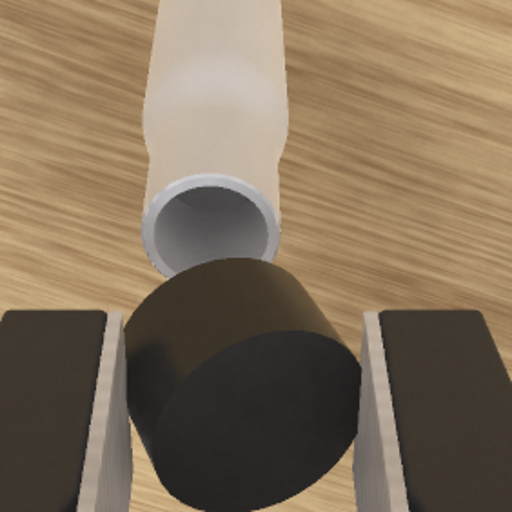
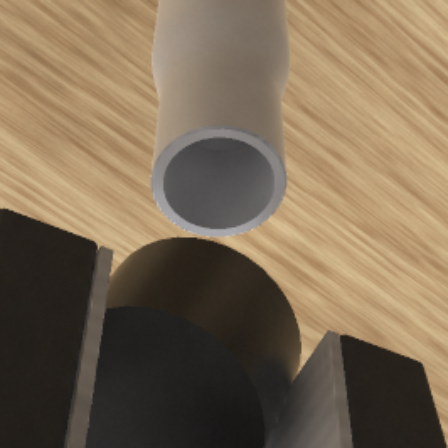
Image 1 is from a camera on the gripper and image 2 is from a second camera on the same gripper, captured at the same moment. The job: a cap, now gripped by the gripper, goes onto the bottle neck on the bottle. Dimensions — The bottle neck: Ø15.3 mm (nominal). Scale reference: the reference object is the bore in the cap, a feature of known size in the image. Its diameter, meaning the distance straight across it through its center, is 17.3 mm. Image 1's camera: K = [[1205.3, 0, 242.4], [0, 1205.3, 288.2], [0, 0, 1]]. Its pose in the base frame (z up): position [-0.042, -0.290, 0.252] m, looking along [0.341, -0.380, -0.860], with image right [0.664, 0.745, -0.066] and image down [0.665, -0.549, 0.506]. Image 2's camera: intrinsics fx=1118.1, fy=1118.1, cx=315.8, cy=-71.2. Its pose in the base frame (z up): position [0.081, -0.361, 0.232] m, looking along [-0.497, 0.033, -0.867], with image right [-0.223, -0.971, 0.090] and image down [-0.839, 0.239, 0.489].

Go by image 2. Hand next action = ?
Swing the cap's rear end 18.7° to the right and 9.0° further from the camera, pivoting on its leading end. Shift the cap 1 mm to the right and 1 mm nearer to the camera. Then slide it straight on.
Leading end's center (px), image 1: [215, 347]
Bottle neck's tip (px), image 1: [210, 236]
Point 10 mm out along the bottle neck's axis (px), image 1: [208, 288]
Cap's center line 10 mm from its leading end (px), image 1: [254, 412]
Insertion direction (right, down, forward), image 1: [0.00, -0.57, 0.82]
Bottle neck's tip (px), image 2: [219, 184]
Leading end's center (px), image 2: [201, 330]
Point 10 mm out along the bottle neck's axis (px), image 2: [218, 242]
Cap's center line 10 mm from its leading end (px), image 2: [161, 397]
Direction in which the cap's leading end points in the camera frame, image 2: [0.25, -0.23, 0.94]
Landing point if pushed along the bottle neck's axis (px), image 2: [206, 190]
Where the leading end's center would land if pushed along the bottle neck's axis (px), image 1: [219, 225]
